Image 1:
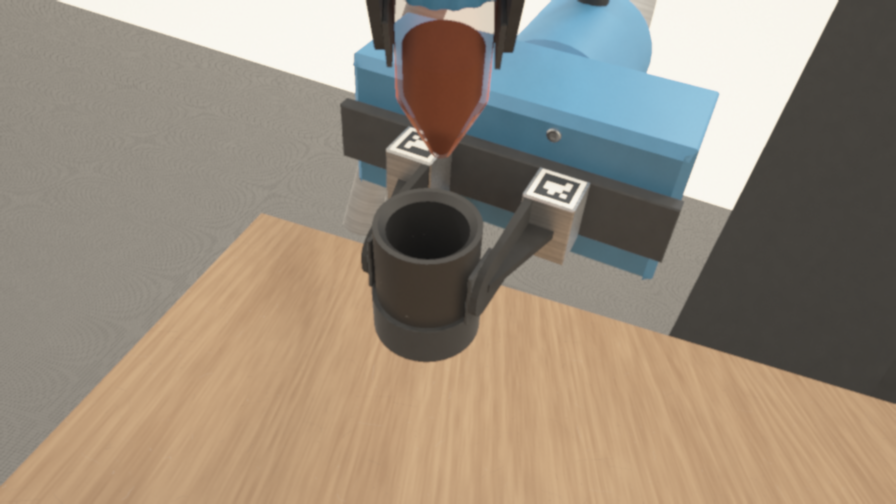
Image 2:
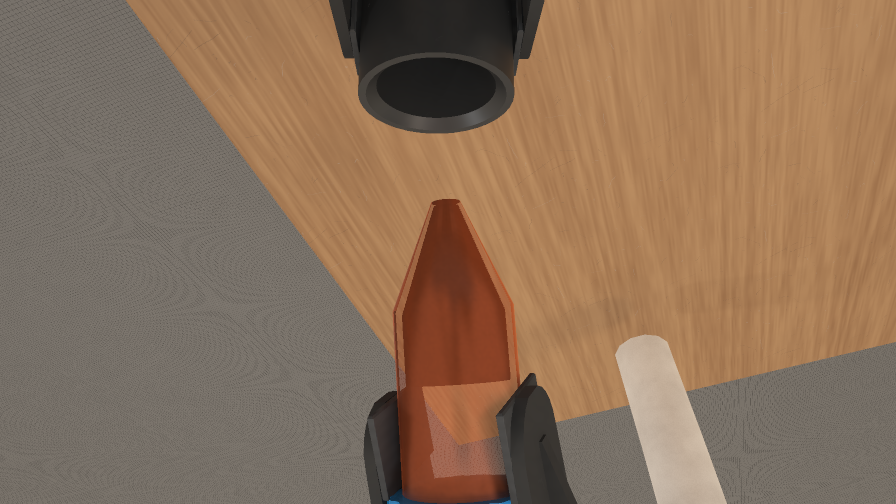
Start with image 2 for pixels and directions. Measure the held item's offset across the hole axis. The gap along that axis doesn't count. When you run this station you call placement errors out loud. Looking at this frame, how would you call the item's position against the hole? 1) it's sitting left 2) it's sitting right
2
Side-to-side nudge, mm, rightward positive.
-1.8 mm
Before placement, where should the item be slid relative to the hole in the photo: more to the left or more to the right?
It should be slid more to the left.
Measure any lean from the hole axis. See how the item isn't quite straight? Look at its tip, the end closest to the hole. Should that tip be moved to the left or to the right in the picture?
Right
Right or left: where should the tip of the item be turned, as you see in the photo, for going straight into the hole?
right
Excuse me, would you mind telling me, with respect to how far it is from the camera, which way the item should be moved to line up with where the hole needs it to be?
Farther from the camera
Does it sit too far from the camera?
No.
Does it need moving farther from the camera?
Yes.
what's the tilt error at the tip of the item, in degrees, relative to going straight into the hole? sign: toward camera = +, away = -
+8°
